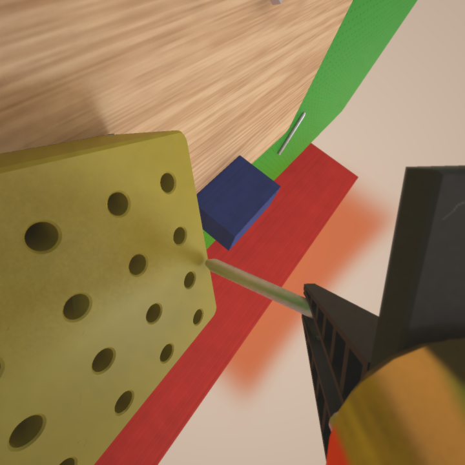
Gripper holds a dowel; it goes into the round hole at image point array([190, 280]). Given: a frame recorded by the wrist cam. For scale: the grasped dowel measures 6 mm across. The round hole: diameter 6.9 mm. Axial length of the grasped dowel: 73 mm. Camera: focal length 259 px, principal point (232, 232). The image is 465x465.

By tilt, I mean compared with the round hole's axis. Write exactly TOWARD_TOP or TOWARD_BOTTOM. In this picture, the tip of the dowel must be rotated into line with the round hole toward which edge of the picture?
TOWARD_BOTTOM
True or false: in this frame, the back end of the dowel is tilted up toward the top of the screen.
False
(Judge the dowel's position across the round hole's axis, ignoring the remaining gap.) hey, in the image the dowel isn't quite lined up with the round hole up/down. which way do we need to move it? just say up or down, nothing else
down
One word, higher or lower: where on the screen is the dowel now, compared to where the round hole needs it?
higher
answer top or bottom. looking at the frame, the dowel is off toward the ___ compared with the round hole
top
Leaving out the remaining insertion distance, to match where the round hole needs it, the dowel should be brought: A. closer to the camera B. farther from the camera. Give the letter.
A
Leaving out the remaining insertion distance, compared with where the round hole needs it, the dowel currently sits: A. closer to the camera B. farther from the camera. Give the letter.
B
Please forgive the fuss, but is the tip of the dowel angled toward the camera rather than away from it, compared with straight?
Yes
